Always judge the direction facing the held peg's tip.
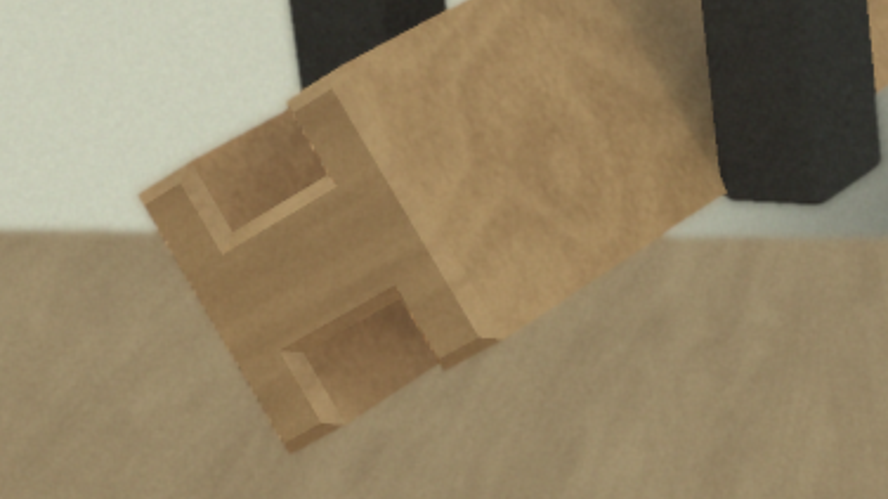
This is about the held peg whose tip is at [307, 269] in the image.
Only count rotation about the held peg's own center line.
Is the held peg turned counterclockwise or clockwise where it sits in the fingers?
Counterclockwise
